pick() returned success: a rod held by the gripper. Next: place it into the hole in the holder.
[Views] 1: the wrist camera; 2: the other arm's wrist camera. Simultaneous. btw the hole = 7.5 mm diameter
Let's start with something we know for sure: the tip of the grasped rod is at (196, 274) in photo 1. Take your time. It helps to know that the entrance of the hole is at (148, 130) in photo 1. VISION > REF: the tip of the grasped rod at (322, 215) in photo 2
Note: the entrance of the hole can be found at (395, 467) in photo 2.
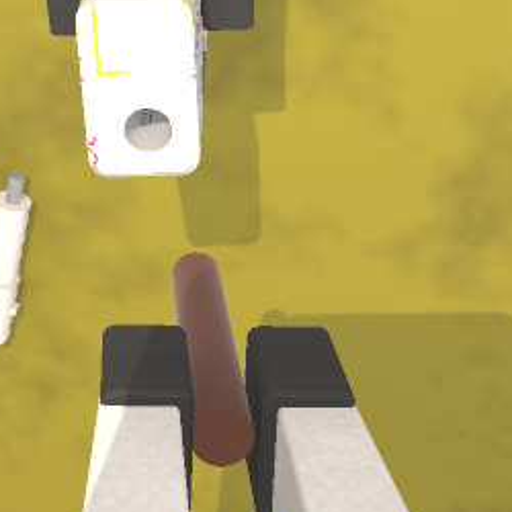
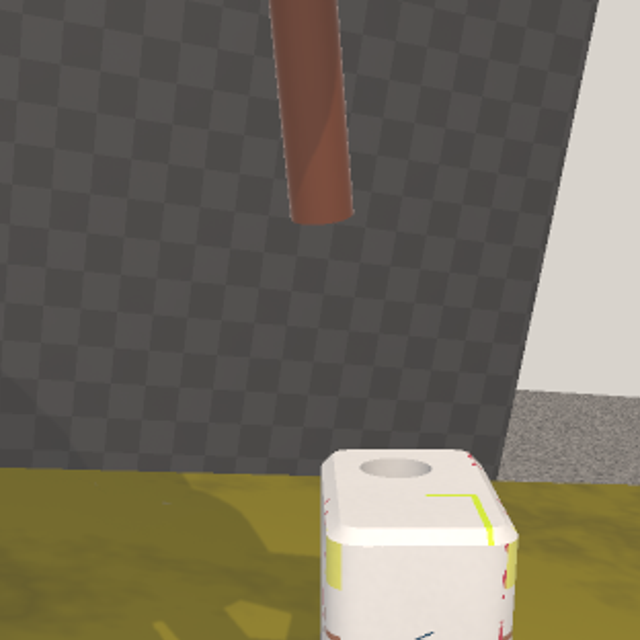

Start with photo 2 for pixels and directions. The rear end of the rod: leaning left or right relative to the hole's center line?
Left
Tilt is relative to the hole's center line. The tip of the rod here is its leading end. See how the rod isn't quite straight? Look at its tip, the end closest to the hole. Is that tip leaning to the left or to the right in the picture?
Right
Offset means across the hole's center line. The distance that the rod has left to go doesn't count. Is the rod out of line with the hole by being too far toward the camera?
No
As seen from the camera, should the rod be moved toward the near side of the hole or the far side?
near
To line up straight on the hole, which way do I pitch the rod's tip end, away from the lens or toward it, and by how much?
Toward the lens, 10°
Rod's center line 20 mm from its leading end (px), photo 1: (206, 336)
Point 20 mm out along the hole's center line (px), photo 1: (138, 192)
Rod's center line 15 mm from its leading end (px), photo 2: (308, 64)
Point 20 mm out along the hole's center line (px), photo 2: (401, 271)
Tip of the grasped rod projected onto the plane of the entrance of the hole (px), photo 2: (320, 441)
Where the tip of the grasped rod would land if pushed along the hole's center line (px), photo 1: (200, 190)
